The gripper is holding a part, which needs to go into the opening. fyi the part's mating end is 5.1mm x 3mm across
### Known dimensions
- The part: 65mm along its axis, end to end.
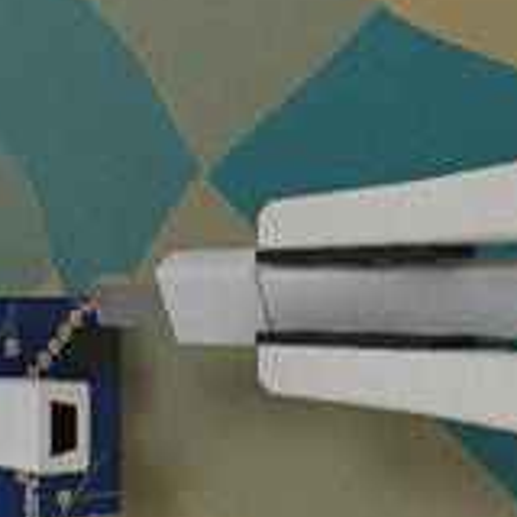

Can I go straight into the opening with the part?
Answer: Not yet. Tilt the part's tail end 11.4 degrees closer to the camera, pivoting on its leading end. Turn it 31.2 degrees clockwise, as seen from its tail end. Shift the part 14.5 mm down in the image. Then guide it straight in.
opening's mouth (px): (63, 428)
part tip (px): (99, 297)
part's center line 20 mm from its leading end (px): (291, 297)
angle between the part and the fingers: 15.4 degrees
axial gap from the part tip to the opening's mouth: 3.4 mm
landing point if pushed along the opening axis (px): (75, 297)
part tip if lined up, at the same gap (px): (87, 431)
